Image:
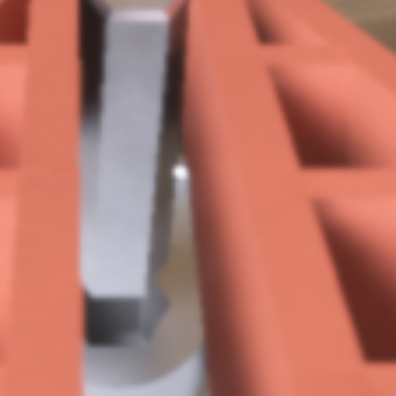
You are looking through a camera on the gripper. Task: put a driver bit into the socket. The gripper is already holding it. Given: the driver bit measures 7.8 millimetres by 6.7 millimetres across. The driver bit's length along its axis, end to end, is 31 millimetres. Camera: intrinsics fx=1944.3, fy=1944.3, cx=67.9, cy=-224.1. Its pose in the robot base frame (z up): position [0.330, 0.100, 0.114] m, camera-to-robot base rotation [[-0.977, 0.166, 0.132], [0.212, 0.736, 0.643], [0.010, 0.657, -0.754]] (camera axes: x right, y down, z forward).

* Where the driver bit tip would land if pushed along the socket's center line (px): [116, 297]
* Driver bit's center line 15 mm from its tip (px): [125, 136]

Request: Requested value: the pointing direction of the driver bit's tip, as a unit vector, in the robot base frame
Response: [0.24, 0.97, 0.00]

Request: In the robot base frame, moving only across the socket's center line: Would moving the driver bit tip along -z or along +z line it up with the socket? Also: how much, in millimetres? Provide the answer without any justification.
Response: +z, 0.6 mm
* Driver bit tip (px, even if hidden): [117, 262]

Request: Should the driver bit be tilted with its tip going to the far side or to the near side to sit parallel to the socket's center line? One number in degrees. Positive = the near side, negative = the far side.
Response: 0
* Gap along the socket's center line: 4.6 mm
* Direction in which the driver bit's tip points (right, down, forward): [-0.03, 0.76, 0.65]

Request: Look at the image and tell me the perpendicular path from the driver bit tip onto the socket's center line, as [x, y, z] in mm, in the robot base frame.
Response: [0.0, 0.0, 0.6]

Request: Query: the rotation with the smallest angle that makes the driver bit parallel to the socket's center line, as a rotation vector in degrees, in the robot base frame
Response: [0, 0, 1]
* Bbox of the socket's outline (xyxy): [63, 263, 168, 346]

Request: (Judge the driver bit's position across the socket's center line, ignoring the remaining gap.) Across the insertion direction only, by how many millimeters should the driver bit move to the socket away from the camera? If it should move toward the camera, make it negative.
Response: -0.6 mm
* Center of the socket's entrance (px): [115, 304]
